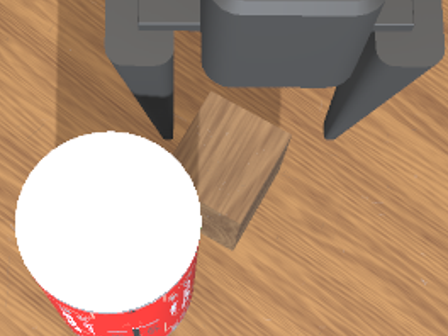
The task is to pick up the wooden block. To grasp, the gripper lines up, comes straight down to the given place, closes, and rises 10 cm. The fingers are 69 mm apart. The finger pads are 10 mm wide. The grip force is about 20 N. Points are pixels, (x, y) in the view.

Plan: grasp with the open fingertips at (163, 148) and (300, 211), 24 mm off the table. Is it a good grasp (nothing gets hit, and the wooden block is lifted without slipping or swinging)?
Yes
